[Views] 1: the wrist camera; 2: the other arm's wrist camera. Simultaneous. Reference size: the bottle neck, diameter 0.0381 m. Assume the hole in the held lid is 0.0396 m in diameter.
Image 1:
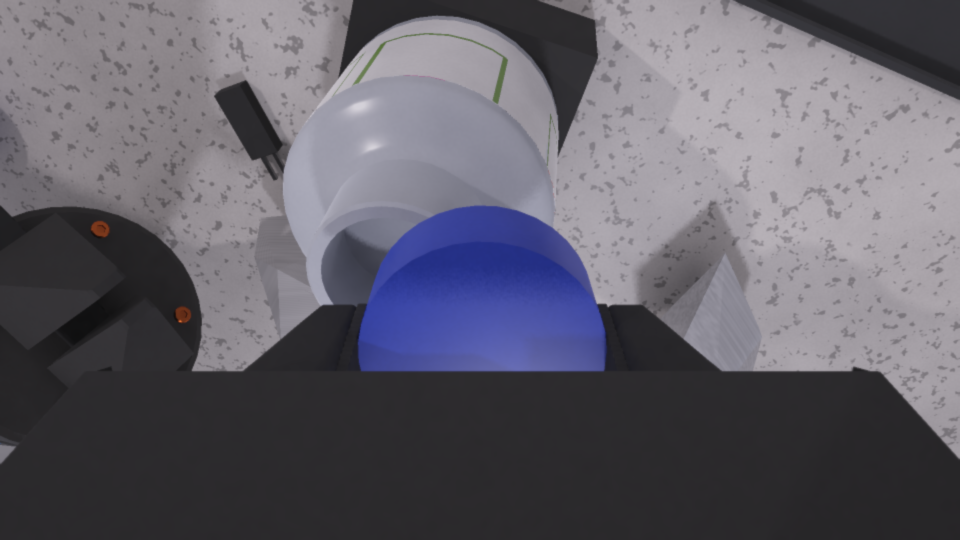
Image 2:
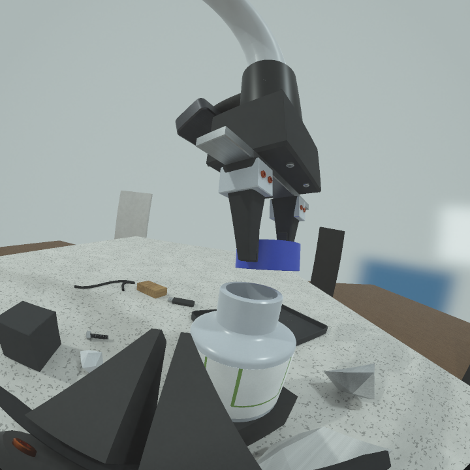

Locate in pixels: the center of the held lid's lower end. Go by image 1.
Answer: x=482, y=308
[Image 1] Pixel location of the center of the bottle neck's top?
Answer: x=393, y=281
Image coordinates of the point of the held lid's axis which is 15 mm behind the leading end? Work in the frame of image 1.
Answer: x=482, y=348
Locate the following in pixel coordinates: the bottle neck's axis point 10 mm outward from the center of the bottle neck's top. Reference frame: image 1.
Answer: x=382, y=310
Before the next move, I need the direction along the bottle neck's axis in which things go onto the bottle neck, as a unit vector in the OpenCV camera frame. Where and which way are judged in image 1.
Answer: [0.10, -0.56, 0.82]
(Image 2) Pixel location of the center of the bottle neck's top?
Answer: x=251, y=290
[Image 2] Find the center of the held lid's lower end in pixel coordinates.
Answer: x=267, y=269
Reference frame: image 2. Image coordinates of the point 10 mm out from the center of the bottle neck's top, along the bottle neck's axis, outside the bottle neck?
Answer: x=254, y=274
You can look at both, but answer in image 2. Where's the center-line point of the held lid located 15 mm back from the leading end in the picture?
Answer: x=268, y=247
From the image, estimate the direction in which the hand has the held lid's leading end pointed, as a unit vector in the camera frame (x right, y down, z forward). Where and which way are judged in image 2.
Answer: [-0.07, 0.98, -0.17]
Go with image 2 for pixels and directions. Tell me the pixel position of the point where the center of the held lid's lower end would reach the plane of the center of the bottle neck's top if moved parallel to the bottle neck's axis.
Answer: x=264, y=284
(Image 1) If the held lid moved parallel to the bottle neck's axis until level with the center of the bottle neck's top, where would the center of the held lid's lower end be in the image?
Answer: x=487, y=278
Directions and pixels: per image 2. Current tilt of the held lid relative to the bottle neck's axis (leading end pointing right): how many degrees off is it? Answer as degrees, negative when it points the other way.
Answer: +5.9
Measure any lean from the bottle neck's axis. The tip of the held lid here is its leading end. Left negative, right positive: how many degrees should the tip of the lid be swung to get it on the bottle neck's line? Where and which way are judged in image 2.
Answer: -5.9°
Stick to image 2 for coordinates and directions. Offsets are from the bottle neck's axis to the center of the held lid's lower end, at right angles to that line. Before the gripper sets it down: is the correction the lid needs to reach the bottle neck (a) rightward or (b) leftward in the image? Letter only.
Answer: b
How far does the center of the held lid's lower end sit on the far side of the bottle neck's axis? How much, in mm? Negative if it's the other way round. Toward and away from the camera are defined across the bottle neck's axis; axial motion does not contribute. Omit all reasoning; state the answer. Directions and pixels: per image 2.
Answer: +18.9
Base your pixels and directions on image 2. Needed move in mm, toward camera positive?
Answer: 18.9 mm
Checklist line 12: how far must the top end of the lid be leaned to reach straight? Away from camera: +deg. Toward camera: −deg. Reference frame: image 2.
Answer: -9.8°
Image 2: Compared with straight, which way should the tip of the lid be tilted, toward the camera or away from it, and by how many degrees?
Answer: Away from the camera, 9.8°
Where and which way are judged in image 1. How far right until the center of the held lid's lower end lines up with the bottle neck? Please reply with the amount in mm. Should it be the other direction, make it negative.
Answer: -19.0
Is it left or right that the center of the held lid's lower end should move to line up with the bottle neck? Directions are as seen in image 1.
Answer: left
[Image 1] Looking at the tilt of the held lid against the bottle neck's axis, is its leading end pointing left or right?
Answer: left
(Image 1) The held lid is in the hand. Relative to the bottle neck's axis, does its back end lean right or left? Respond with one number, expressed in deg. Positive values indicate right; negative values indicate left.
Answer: +3.4
